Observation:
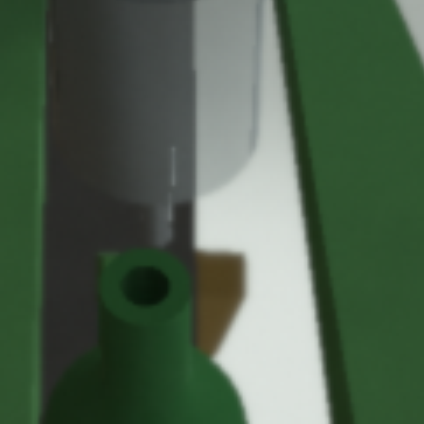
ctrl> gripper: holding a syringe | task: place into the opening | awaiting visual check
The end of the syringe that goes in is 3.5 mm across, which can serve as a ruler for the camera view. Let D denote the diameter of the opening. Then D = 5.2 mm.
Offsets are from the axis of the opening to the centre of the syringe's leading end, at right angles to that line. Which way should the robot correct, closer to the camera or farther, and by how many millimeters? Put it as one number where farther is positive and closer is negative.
+4.1 mm
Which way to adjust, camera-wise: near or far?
Far.
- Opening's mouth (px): x=145, y=285
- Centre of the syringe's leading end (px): x=155, y=236
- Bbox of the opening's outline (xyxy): [121, 265, 169, 306]
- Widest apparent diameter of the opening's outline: 49 px
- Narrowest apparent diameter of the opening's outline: 41 px
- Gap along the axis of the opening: 12.6 mm
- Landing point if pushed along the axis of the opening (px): x=155, y=318
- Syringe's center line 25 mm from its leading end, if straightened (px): x=156, y=52
